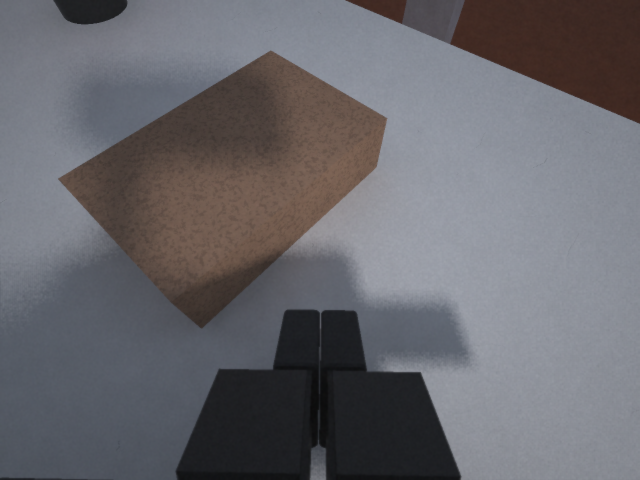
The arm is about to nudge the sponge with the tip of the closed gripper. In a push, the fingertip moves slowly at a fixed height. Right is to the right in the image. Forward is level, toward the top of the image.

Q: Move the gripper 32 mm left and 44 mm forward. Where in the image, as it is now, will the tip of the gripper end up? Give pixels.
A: (227, 217)

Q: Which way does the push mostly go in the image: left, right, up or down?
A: up

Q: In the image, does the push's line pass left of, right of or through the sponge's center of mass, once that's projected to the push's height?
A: Left of it

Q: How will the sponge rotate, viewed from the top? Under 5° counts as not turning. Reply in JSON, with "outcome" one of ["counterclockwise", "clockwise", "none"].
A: {"outcome": "clockwise"}
